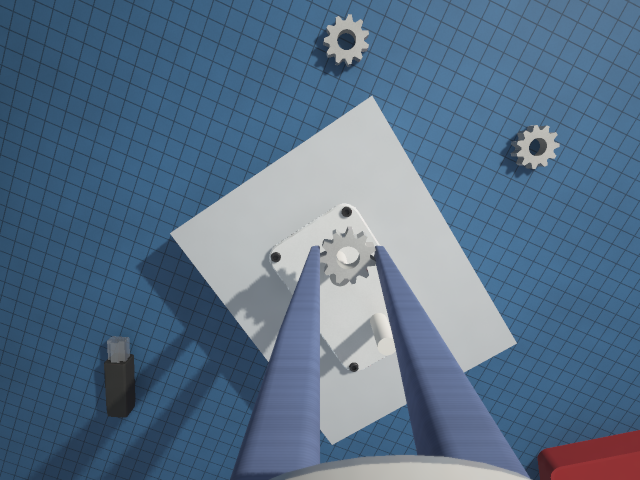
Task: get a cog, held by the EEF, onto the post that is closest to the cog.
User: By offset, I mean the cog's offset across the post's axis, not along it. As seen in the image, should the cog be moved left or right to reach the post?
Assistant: Left
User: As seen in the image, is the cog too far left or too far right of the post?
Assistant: Too far right
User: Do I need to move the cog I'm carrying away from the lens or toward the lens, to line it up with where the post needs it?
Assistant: I need to move it away from the lens.
